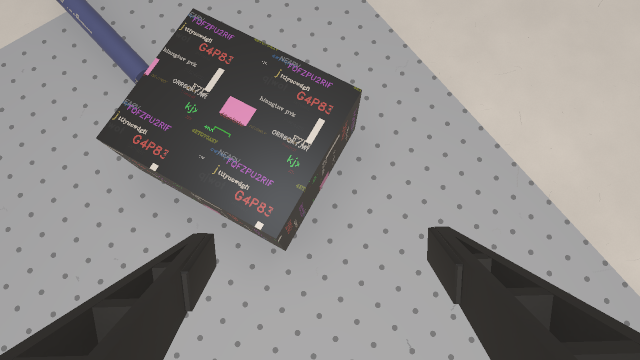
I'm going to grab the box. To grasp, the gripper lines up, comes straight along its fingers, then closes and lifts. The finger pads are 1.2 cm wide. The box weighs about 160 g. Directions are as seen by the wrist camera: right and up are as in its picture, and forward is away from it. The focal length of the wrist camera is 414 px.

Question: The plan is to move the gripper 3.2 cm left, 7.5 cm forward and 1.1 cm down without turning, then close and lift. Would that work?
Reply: No

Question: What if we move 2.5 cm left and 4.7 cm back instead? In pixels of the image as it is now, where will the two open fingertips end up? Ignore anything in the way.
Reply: [50, 284] and [370, 275]

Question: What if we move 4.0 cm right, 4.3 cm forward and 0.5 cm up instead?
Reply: [330, 221] and [492, 217]

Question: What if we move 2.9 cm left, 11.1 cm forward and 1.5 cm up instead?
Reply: [213, 193] and [331, 190]

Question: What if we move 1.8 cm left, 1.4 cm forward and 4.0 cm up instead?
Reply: [176, 135] and [369, 130]

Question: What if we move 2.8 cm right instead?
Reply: [299, 249] and [510, 243]
